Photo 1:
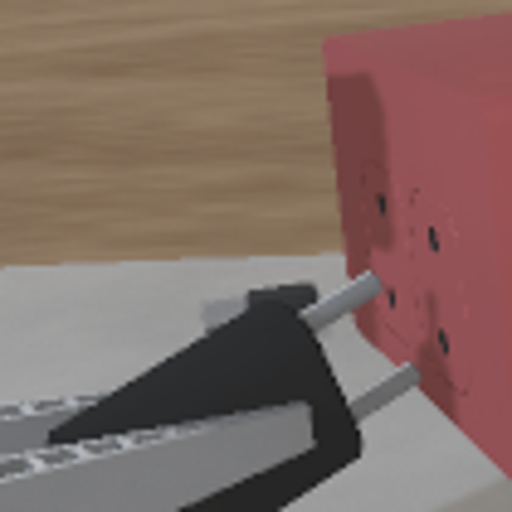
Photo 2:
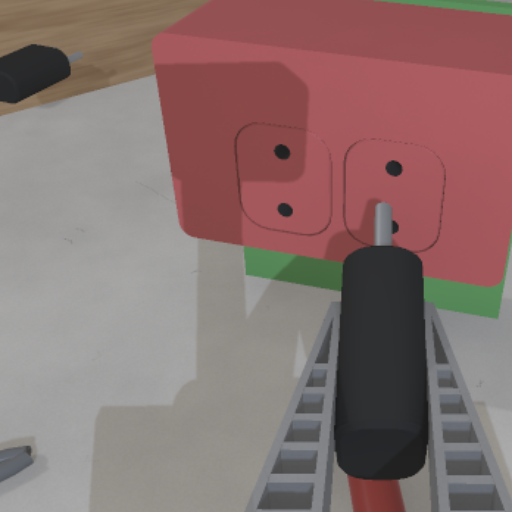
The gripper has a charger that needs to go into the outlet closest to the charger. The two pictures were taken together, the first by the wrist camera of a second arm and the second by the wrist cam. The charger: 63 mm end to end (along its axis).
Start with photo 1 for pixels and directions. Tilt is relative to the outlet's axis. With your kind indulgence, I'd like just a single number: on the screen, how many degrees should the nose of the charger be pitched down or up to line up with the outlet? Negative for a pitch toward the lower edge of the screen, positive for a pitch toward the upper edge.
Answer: -19.8°
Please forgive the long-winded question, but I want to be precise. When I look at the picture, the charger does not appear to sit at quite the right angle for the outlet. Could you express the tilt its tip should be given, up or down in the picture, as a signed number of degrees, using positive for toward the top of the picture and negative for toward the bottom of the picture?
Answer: -19.8°
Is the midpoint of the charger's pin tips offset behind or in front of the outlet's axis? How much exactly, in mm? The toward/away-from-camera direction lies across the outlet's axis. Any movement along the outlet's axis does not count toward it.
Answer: Behind, 2 mm
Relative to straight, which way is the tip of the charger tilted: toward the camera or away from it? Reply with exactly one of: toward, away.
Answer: away
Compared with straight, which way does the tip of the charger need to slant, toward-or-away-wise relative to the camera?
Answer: Toward the camera
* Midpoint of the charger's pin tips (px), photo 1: x=396, y=326
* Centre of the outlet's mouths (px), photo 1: x=438, y=291
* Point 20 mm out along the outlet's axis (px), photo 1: x=329, y=312
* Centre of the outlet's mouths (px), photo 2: x=392, y=198
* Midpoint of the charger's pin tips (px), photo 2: x=383, y=229
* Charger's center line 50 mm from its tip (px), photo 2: x=381, y=399
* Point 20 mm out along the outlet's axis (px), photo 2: x=375, y=238
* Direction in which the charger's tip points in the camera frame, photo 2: [0.00, -0.79, 0.62]
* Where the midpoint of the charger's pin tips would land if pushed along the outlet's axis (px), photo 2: x=389, y=213
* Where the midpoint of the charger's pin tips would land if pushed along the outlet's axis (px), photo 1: x=440, y=318
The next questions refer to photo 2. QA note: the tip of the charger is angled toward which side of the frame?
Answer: Left
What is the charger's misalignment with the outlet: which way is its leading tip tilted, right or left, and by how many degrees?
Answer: Left, 16.7 degrees
